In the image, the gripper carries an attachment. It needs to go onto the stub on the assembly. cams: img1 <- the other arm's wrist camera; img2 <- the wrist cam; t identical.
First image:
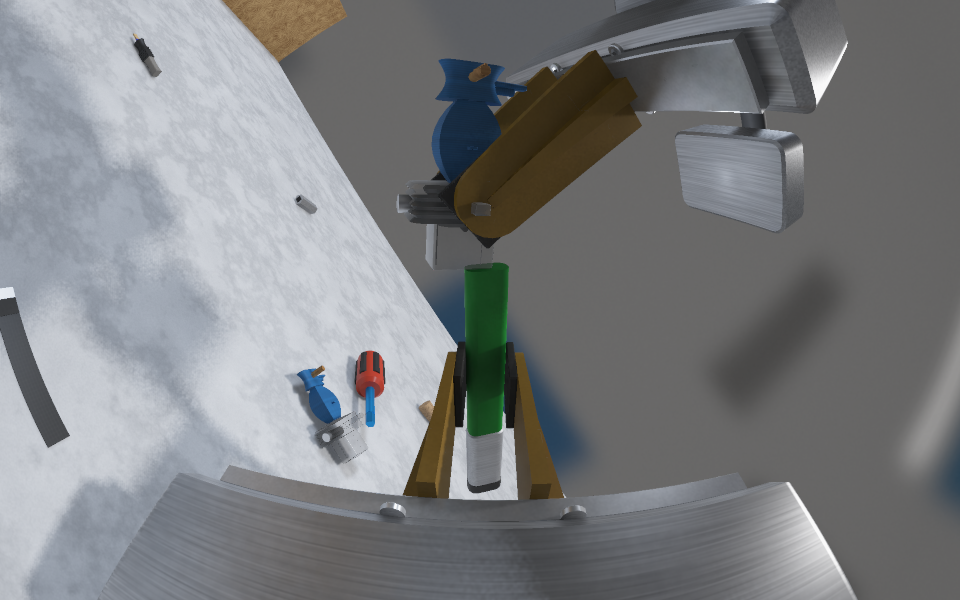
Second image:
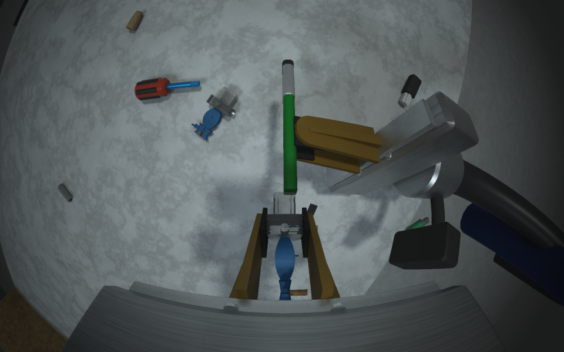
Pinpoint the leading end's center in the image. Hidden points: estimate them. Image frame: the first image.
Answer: (458, 263)
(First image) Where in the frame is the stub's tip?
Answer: (486, 267)
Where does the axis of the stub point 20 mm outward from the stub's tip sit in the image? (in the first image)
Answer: (487, 201)
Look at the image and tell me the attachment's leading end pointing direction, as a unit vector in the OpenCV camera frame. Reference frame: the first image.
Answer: [-0.08, 0.92, 0.38]
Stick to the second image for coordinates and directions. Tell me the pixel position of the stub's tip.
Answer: (290, 192)
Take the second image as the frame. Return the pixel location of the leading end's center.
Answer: (284, 197)
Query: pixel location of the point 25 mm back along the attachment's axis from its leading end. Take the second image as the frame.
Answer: (284, 239)
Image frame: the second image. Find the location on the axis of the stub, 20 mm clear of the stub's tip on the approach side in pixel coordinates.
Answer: (290, 227)
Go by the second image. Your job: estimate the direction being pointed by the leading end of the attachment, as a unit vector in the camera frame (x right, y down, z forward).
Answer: [-0.01, -0.91, 0.41]
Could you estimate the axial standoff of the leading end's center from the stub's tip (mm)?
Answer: 0.8 mm
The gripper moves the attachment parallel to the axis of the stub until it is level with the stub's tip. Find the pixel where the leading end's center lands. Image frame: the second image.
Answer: (284, 195)
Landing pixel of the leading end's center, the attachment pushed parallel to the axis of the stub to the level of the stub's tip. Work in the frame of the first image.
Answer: (458, 266)
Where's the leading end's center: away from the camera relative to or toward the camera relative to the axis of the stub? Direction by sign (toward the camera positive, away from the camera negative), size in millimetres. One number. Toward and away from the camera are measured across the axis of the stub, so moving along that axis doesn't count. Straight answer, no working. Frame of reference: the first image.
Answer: -0.7
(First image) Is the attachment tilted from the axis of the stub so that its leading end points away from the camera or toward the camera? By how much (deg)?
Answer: Toward, 1 degree
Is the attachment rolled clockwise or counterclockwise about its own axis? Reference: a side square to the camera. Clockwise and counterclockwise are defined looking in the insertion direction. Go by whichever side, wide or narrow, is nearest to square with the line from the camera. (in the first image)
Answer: Counterclockwise
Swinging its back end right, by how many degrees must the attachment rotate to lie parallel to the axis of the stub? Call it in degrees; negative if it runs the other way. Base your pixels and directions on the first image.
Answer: -4
